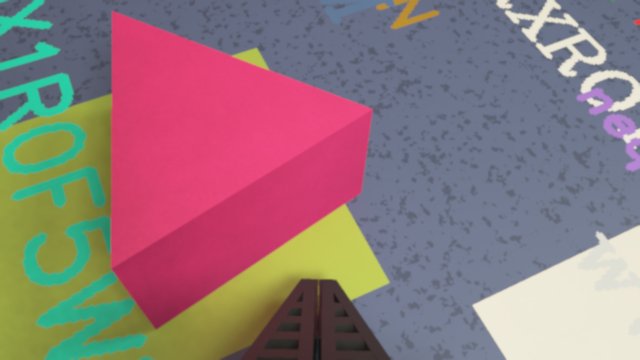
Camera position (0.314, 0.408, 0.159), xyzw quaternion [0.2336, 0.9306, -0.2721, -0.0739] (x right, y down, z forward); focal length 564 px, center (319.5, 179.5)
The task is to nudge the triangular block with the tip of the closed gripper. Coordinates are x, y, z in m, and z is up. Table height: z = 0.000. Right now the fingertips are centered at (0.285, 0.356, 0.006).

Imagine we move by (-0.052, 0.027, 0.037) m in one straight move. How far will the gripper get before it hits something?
All the way
